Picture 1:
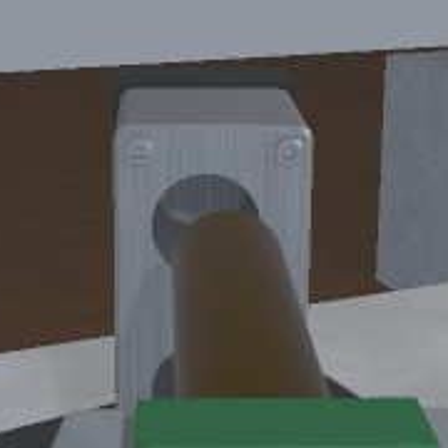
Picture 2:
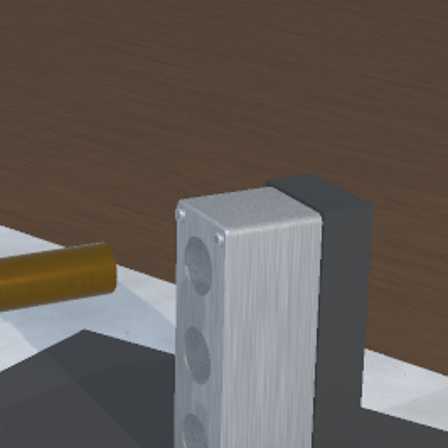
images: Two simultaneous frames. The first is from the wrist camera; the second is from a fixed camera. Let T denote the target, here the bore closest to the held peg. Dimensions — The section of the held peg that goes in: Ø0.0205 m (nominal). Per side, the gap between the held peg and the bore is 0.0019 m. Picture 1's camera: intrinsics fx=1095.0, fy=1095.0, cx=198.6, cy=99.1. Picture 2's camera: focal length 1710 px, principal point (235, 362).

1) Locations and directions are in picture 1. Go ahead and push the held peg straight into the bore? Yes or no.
No. Shift the held peg 3.2 mm to the left and 6.1 mm further from the camera. Then slide it straight in.
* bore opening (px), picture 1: (206, 226)
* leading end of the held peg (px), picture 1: (227, 264)
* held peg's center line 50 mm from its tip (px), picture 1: (249, 388)
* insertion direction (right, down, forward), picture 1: [-0.03, -0.20, 0.98]
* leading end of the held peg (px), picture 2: (106, 268)
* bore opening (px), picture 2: (198, 266)
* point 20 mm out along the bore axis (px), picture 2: (153, 273)
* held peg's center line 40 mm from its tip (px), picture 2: (10, 283)
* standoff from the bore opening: 41.9 mm
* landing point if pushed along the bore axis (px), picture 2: (201, 252)
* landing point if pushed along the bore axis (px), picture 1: (216, 198)
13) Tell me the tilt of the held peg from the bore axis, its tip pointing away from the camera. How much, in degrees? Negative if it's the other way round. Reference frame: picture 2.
0
